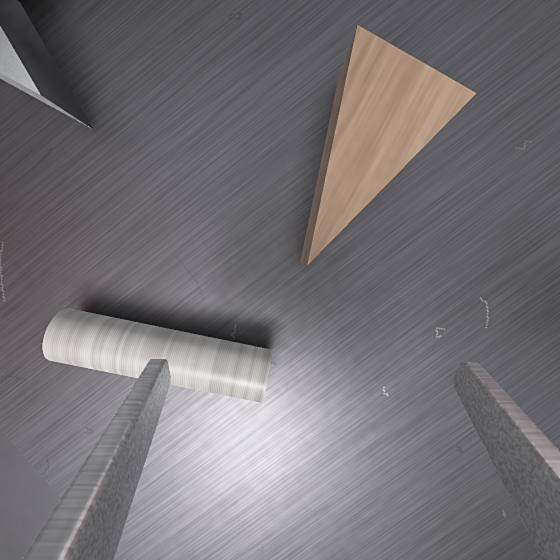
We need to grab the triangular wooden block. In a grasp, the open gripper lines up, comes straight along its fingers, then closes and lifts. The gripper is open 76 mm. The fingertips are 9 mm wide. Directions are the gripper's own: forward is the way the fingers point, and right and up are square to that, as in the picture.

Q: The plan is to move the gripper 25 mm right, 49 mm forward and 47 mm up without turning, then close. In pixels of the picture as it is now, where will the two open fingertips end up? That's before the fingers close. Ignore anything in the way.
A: (270, 150) and (506, 154)

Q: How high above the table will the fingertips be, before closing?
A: 24 mm

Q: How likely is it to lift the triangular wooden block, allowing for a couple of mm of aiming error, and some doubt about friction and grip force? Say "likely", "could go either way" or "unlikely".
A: likely
